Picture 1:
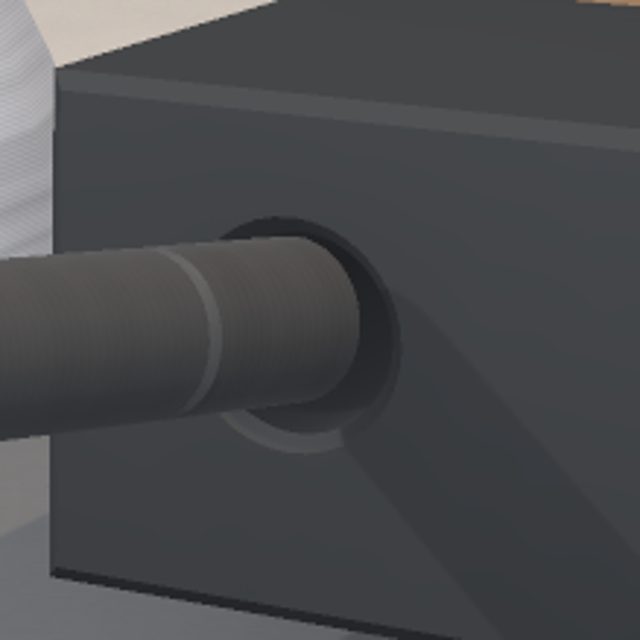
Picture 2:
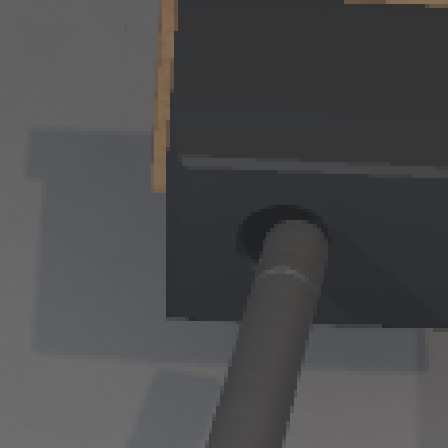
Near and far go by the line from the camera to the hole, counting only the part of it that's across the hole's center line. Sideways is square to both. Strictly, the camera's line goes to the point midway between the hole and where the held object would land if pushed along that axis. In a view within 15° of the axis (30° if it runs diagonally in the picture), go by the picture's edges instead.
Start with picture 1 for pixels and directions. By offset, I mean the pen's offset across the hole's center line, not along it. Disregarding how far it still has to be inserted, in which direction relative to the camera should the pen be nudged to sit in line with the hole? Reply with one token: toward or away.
away
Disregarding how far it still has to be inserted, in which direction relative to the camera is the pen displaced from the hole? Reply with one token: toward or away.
toward
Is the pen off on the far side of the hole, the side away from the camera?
No
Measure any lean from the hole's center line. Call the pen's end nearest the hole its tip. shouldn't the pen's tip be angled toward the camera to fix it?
no
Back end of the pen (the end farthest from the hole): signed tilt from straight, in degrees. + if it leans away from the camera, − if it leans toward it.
7°
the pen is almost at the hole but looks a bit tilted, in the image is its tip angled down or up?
its tip is angled down.
